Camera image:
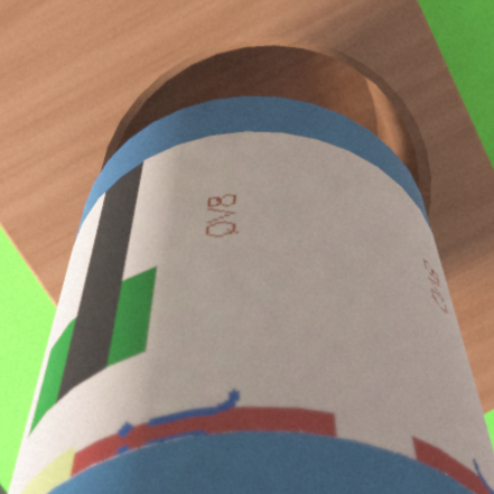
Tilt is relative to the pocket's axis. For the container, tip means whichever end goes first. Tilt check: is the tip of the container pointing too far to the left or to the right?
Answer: right
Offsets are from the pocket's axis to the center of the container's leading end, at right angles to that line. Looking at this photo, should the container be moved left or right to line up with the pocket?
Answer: It should be moved right.
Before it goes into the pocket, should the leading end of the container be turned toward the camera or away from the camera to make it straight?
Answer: away
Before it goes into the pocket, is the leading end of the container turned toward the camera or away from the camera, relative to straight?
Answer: toward
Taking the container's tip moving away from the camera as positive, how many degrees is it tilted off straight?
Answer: -11°
